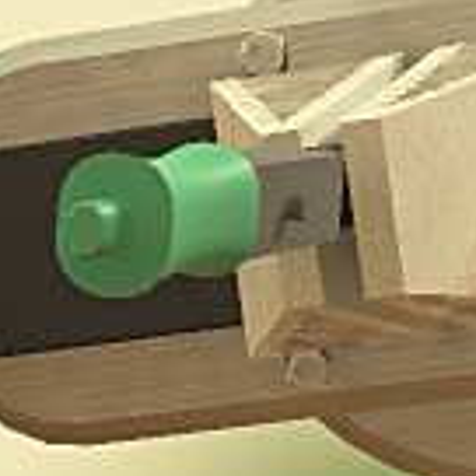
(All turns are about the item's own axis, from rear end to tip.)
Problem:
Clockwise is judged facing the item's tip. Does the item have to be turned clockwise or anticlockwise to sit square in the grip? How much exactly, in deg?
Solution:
13.5 deg anticlockwise
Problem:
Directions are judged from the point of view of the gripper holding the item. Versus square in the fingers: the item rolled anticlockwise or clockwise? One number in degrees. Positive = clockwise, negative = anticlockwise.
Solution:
-13.5
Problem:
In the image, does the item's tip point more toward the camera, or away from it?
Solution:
Toward
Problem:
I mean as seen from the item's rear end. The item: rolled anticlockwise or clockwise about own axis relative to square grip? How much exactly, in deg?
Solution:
13.5 deg anticlockwise
